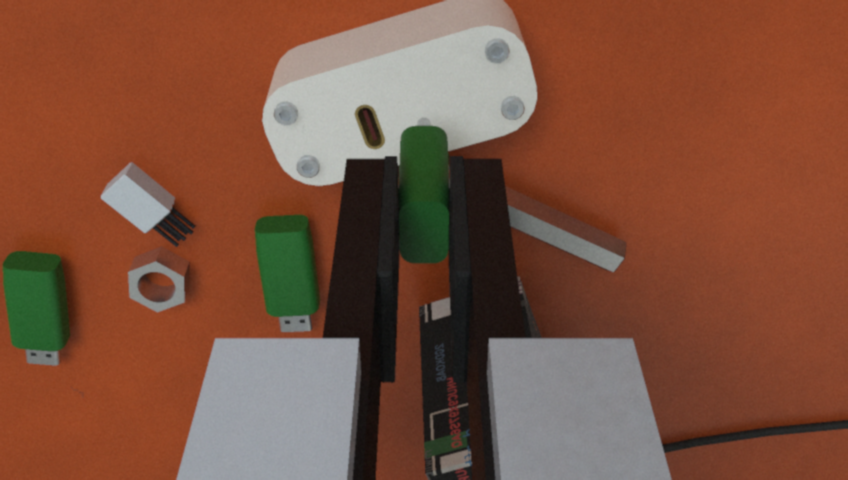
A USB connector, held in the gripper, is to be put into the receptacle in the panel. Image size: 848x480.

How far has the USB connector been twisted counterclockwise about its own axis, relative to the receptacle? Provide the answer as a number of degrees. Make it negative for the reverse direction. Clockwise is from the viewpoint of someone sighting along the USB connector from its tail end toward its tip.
-17
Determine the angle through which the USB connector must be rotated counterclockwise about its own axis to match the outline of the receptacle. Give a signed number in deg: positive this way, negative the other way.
17
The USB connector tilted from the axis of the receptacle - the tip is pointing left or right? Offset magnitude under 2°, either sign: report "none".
none
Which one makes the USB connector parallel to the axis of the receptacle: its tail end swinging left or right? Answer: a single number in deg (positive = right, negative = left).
2
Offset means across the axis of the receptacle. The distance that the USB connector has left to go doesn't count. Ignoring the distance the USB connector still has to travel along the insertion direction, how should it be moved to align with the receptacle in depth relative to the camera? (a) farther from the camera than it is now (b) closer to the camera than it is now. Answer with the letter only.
a
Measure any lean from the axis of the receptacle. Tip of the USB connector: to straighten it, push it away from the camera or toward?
Away
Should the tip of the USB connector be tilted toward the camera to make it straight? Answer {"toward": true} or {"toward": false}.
{"toward": false}
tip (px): (424, 136)
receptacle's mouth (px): (370, 127)
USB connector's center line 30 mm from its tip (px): (424, 230)
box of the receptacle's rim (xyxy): [357, 107, 381, 146]
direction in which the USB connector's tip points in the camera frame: [0.00, -0.59, 0.81]
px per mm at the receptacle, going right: 5.1
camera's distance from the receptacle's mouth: 18.0 cm
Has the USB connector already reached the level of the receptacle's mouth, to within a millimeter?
no
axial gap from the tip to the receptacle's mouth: 10.9 mm
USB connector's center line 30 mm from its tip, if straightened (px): (429, 220)
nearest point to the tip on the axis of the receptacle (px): (368, 152)
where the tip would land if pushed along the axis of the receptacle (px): (422, 111)
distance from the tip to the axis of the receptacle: 10.8 mm
